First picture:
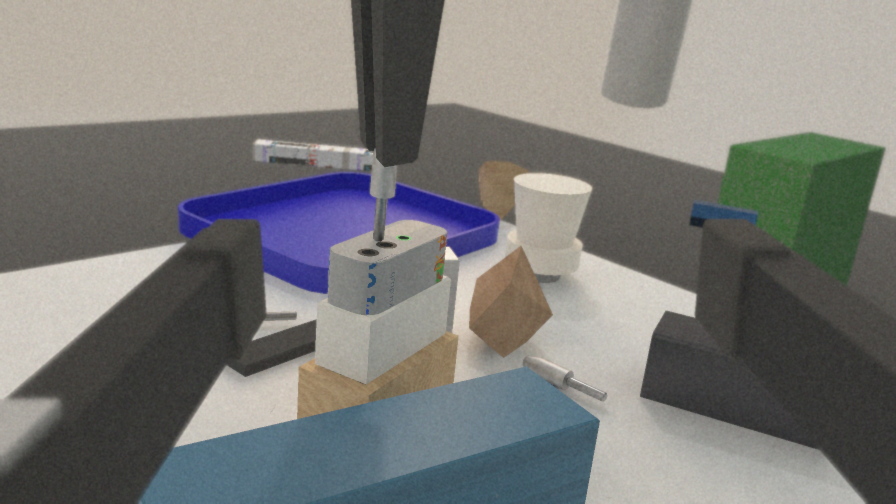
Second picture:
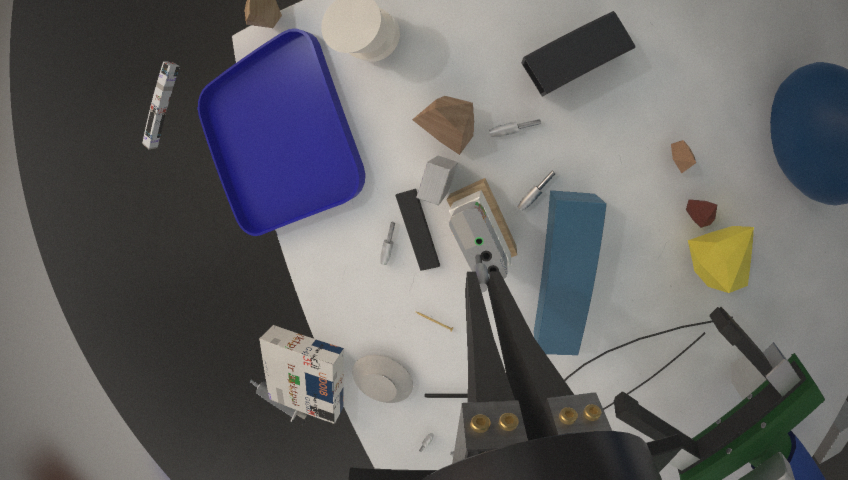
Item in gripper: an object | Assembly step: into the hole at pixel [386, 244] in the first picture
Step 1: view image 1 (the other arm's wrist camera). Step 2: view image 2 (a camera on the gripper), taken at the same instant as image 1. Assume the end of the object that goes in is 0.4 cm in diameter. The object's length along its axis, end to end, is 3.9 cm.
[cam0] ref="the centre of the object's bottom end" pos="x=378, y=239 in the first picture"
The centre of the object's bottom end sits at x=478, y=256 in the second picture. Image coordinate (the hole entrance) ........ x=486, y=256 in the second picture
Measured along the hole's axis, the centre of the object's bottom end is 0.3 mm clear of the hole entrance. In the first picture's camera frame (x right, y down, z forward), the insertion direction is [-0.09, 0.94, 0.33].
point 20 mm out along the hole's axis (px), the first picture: x=390, y=190
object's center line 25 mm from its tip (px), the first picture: x=383, y=174
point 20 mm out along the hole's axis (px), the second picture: x=484, y=268
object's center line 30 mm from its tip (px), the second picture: x=481, y=279
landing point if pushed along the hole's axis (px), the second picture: x=478, y=256
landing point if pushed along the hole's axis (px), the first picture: x=378, y=240

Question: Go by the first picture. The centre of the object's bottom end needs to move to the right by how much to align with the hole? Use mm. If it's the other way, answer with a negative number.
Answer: +3.1

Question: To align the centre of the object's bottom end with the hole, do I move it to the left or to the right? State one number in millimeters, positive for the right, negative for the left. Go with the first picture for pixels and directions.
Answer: +3.1

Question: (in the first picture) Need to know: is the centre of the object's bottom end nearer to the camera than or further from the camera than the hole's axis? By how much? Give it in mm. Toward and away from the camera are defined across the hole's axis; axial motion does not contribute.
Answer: further, 4.1 mm

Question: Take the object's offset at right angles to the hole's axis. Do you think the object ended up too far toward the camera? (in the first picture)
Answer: No

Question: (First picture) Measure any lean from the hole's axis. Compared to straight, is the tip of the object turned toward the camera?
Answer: No

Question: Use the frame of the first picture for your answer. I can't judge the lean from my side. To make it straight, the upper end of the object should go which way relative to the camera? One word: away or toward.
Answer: away

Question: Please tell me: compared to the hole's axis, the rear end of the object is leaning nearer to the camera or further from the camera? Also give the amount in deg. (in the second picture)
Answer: further, 2 deg

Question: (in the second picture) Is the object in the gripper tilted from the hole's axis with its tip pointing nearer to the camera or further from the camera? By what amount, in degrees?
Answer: nearer, 2 deg
